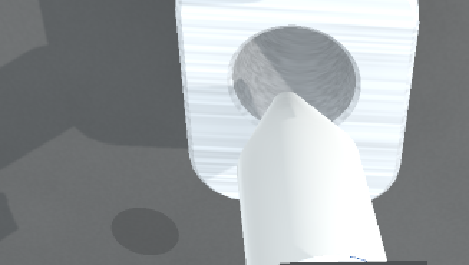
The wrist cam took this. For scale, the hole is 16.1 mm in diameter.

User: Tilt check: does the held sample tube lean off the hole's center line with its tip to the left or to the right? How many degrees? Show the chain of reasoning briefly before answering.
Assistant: Tip at (286, 103)
20 mm back along its center line: (306, 208)
If it were straight, that would be at (276, 209)
The difference has a component of 29.2 px to the right
At about 9.01 px/mm, that's 29.2 / 9.01 = 3.2 mm
Its rear end leans asin(3.2 / 20) = 9° that way, so its tip points to the left
So: left, 9°

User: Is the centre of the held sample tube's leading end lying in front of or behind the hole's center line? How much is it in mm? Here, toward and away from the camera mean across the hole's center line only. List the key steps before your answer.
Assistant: Tip at (286, 103), hole at (294, 84)
Gap along the axis ≈ 3.6 mm
Pushed straight in, it lands at (288, 87)
Its miss has a component of 2.8 px away from the viewer
Scale that way ≈ 6.41 px/mm
Offset = 2.8 / 6.41 = 0.4 mm
So: behind, 0.4 mm

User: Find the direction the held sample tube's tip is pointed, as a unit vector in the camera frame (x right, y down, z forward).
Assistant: [-0.17, -0.71, 0.68]
